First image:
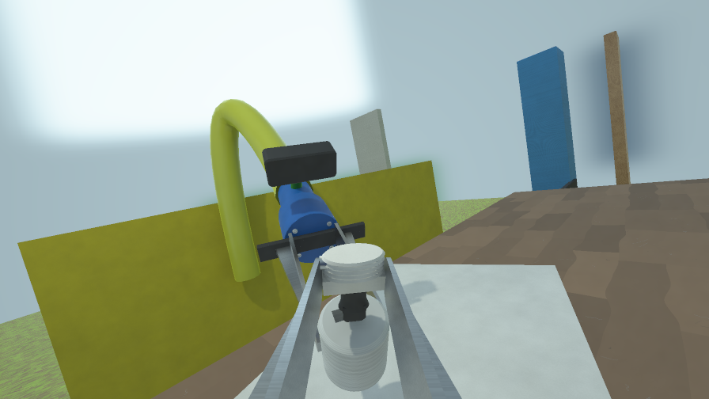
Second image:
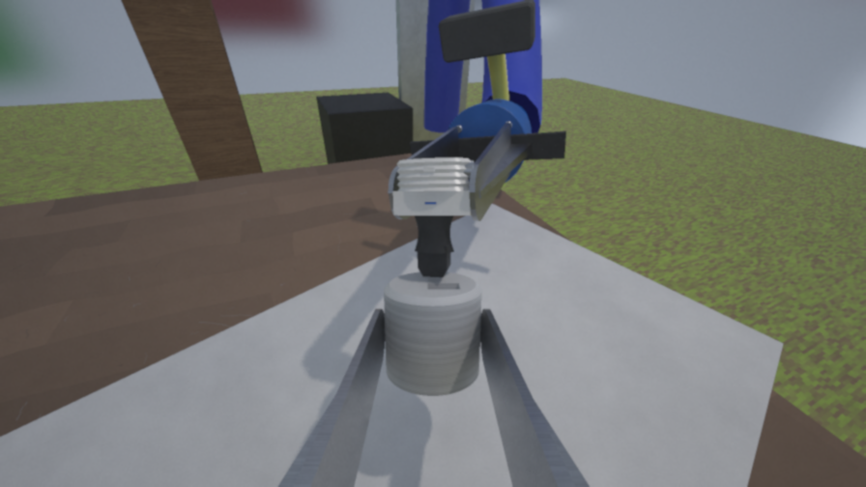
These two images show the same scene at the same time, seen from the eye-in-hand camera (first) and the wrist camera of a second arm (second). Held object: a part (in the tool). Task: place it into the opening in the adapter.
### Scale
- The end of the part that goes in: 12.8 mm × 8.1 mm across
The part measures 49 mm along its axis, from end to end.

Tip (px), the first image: [353, 317]
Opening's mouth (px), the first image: [344, 313]
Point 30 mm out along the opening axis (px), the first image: [342, 276]
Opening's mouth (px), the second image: [443, 285]
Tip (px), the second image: [434, 275]
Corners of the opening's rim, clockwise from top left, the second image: [427, 282], [458, 282], [460, 289], [427, 289]
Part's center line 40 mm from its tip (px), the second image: [433, 181]
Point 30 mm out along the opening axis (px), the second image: [444, 213]
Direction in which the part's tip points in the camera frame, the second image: [0.01, 0.98, 0.17]
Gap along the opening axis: 3 mm
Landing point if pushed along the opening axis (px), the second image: [434, 281]
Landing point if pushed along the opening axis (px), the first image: [353, 320]
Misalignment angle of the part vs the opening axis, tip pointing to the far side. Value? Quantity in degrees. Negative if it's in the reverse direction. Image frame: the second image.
-1.0
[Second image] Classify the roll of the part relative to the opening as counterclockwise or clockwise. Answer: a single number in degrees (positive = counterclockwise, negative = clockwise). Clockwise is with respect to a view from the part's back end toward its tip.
-13.3
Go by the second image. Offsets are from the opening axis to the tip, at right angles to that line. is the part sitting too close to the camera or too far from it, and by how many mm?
too far from the camera, 6 mm
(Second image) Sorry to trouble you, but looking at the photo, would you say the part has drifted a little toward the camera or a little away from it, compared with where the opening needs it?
away
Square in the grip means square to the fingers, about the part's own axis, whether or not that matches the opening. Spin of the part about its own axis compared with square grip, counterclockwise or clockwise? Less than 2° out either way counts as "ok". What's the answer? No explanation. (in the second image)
Counterclockwise
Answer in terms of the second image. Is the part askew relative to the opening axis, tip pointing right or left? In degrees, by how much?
Right, 0.6°
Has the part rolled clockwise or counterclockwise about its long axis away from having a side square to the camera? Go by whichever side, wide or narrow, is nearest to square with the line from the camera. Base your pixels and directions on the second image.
Clockwise
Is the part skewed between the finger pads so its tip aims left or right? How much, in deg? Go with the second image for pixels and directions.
0.0°
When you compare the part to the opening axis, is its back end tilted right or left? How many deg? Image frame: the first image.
Right, 0.9°
